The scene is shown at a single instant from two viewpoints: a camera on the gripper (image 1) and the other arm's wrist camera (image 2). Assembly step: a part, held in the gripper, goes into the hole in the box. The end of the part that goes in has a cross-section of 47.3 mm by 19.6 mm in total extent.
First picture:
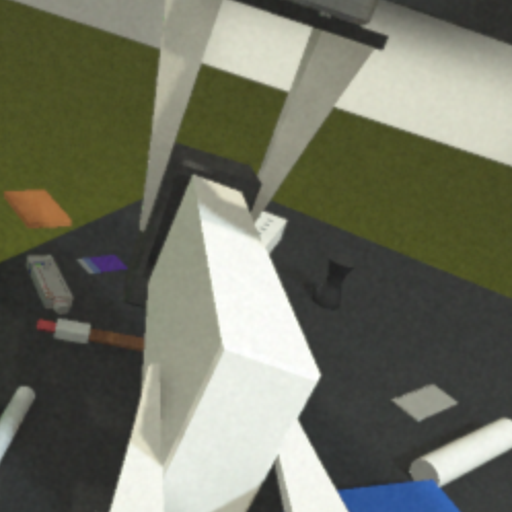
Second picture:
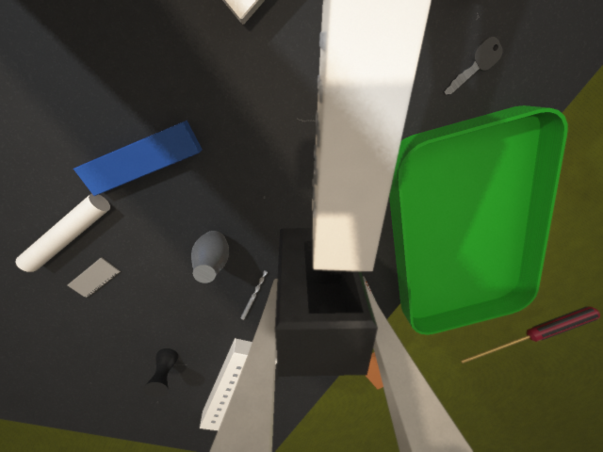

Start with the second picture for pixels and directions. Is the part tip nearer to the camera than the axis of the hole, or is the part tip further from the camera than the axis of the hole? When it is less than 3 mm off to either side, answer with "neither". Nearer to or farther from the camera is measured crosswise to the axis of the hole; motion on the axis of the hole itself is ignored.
nearer

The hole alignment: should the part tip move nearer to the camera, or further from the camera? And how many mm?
8.6 mm further

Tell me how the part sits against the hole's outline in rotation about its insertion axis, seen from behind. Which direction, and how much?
Clockwise, 3 degrees

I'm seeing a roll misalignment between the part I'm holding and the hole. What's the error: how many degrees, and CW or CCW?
3° CW

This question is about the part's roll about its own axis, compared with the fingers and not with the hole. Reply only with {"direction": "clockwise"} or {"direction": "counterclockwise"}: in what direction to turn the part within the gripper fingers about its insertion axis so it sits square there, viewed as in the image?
{"direction": "counterclockwise"}

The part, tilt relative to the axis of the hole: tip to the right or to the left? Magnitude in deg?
1 deg left

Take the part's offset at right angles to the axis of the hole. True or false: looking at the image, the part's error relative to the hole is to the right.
True

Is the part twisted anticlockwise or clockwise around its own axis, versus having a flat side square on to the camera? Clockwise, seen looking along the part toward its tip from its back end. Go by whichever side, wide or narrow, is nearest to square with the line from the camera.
anticlockwise
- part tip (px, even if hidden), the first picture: (193, 238)
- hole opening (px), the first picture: (183, 234)
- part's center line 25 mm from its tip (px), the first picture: (196, 261)
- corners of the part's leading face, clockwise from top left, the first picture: (194, 176), (237, 193), (192, 295), (151, 280)
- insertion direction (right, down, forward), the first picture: [0.00, -0.35, 0.94]
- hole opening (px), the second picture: (329, 271)
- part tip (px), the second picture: (337, 232)
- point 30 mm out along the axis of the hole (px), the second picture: (333, 219)
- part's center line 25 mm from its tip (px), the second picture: (343, 174)
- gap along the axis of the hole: 29.4 mm
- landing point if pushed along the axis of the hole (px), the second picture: (332, 284)
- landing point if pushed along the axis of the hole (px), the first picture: (189, 215)

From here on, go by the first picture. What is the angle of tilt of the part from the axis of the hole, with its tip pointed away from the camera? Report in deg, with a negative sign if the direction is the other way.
1
